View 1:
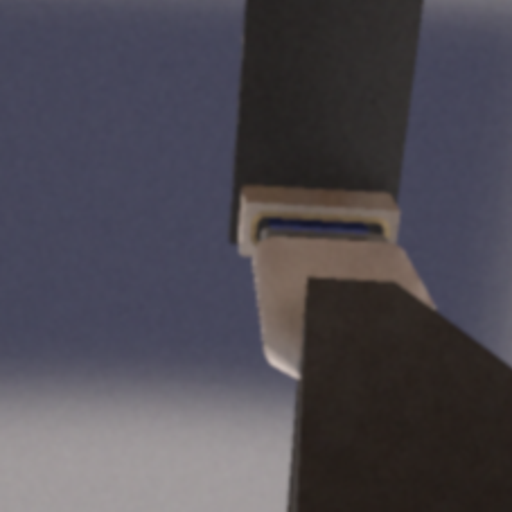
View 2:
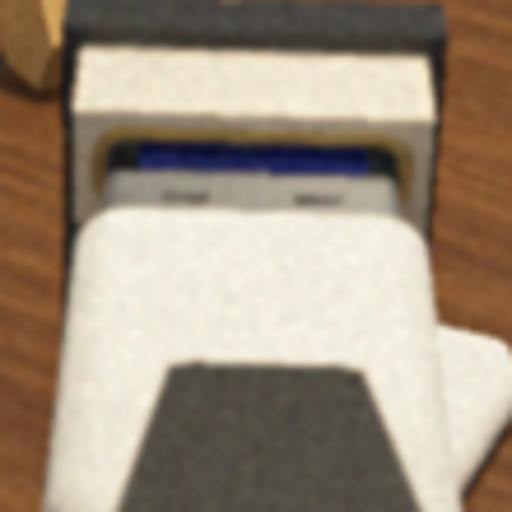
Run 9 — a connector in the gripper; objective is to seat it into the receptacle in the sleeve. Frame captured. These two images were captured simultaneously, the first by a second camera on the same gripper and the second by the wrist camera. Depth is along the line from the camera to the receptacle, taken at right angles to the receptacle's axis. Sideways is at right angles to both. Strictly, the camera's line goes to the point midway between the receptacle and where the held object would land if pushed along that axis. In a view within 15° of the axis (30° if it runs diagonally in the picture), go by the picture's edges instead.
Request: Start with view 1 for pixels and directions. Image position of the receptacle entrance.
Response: (319, 233)
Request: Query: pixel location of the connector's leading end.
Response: (323, 243)
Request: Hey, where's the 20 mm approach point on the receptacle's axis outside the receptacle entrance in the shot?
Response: (334, 275)
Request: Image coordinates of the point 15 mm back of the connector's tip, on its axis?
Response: (334, 275)
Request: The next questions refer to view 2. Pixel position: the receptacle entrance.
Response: (252, 172)
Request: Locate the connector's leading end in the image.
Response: (251, 200)
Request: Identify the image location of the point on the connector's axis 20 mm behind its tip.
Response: (251, 346)
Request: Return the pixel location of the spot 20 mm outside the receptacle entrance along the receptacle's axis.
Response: (253, 312)
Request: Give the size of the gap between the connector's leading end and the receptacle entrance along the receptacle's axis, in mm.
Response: 4.7 mm
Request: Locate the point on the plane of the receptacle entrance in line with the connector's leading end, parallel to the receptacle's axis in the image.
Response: (250, 170)
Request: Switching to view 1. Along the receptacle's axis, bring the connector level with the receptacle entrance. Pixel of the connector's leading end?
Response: (320, 234)
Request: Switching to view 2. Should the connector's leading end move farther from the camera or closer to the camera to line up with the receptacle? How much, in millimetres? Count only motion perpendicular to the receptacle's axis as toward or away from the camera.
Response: Farther, 0.1 mm
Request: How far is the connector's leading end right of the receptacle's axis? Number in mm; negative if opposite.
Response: -0.1
